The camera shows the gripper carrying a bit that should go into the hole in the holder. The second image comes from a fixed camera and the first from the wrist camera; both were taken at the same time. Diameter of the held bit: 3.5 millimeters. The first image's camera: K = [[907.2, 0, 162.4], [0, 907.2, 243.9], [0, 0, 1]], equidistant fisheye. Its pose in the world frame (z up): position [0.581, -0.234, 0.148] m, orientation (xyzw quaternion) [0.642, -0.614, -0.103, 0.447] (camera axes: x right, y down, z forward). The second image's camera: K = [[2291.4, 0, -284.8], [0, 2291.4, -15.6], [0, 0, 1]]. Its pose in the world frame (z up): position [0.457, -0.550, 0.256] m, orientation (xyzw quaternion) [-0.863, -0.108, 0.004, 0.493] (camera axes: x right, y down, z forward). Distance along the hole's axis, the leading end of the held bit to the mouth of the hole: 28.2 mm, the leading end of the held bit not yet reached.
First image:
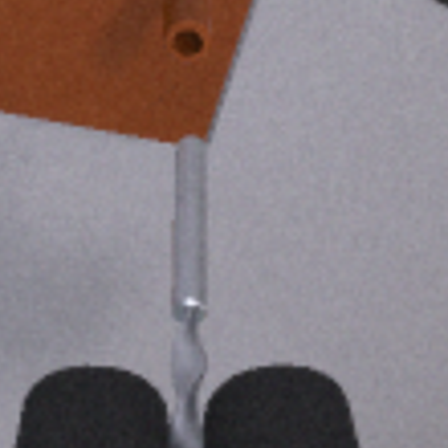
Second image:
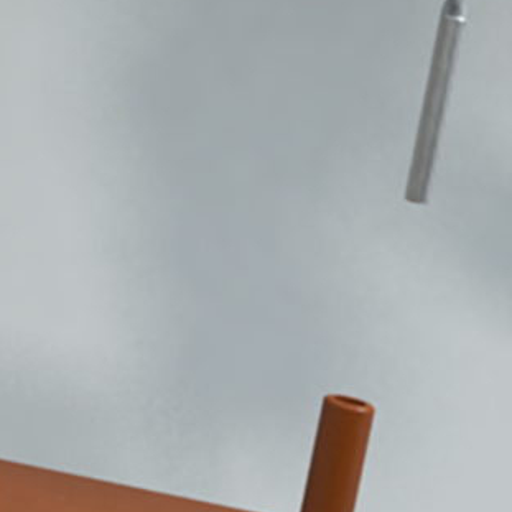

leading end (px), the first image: [191, 146]
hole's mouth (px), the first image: [187, 43]
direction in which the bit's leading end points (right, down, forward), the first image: [0.03, -0.70, 0.72]
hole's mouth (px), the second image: [349, 401]
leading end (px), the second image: [416, 202]
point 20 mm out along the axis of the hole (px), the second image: [379, 257]
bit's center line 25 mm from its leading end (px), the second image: [452, 19]
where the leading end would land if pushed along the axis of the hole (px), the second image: [374, 405]
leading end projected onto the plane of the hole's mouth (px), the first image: [188, 21]

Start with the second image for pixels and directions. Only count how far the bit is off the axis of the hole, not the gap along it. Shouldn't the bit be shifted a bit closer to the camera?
Yes

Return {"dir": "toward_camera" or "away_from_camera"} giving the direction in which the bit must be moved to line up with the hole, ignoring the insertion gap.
{"dir": "toward_camera"}
